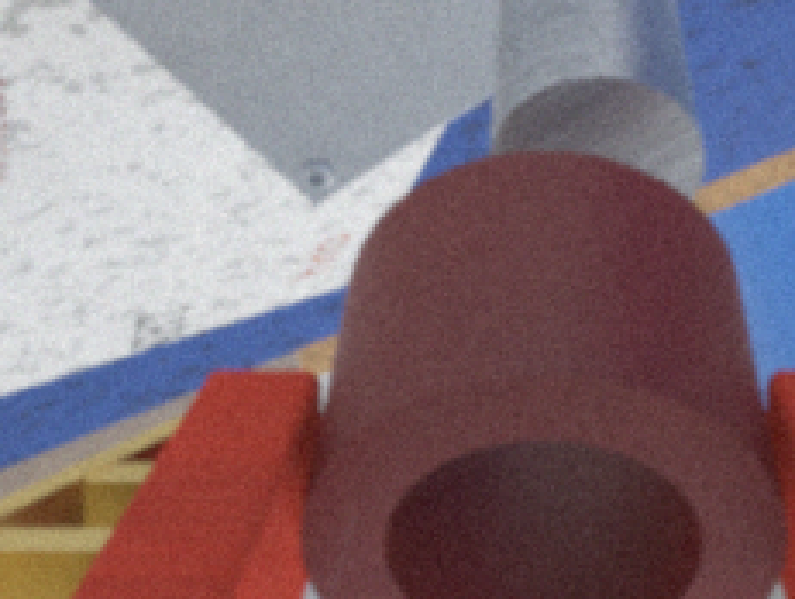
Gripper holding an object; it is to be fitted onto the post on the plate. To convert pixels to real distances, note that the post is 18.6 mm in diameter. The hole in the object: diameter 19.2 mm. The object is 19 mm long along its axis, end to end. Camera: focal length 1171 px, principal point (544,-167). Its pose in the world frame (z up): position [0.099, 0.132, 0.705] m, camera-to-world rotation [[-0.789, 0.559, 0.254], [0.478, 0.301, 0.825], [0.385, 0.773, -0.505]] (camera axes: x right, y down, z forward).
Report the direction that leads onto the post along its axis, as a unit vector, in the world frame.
[0.00, 0.63, -0.78]

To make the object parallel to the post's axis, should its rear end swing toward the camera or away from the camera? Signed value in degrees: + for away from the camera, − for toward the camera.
0

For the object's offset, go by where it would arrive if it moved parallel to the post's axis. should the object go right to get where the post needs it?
yes

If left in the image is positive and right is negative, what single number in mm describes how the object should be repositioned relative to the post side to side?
-4.6 mm

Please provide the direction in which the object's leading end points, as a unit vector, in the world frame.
[0.00, 0.63, -0.78]

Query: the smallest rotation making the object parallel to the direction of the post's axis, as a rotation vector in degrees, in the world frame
[0, 0, 0]

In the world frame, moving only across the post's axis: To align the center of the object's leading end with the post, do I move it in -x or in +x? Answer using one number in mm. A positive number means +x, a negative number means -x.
-3.9

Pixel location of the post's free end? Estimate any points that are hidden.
(596,165)

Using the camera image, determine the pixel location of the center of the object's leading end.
(544,303)

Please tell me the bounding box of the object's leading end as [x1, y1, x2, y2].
[348, 147, 738, 439]

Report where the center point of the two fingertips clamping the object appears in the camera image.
(544,459)

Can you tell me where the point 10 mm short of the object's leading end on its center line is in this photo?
(544,419)

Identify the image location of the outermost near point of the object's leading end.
(537,147)

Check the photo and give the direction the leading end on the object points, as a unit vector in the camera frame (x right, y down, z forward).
[0.00, -0.41, 0.91]

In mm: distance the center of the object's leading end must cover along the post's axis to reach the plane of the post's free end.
14.9 mm

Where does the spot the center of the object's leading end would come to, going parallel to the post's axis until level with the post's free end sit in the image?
(544,169)

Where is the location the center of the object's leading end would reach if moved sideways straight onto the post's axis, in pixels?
(604,299)
